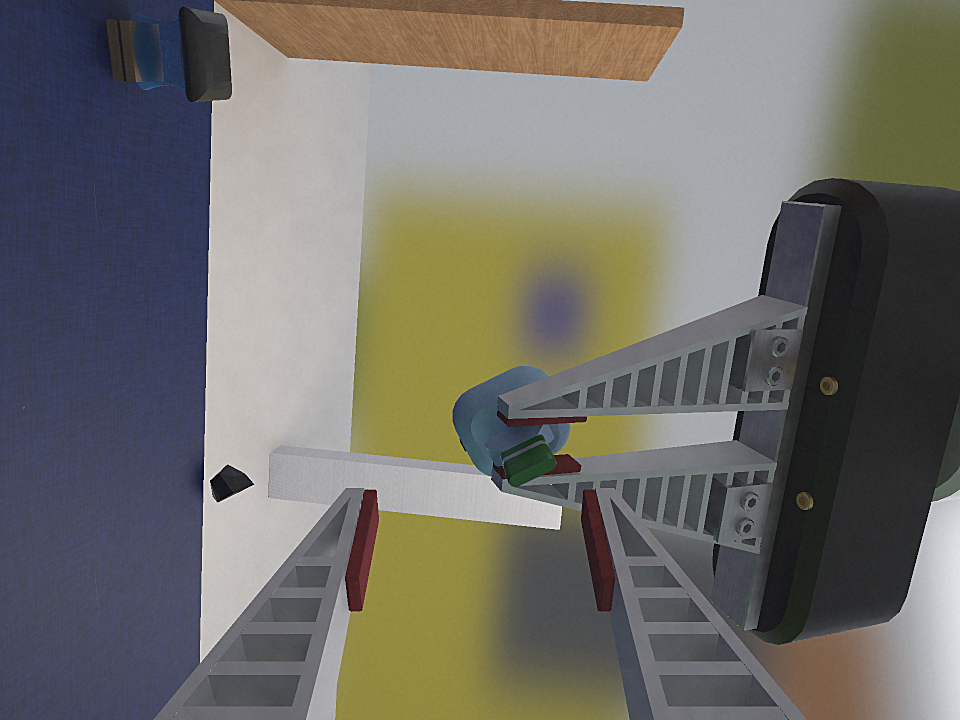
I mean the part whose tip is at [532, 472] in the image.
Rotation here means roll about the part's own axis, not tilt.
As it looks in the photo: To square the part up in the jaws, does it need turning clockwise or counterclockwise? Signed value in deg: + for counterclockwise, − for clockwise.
-29.7
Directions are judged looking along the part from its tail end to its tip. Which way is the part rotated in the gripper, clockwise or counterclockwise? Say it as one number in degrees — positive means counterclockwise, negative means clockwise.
-29.7
